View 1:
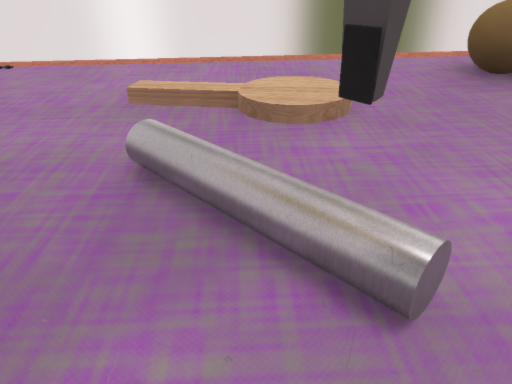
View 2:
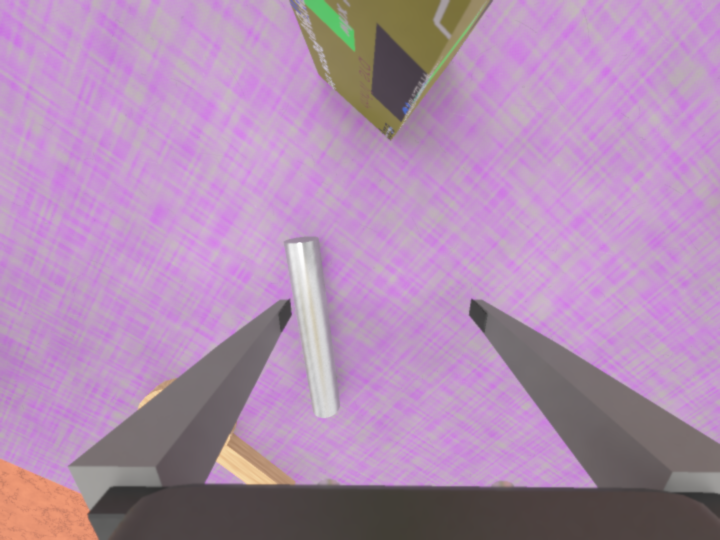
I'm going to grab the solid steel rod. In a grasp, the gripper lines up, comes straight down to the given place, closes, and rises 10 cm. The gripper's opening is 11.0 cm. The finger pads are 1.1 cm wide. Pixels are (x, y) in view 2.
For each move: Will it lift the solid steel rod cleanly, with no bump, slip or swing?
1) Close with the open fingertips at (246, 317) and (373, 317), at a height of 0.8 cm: Yes.
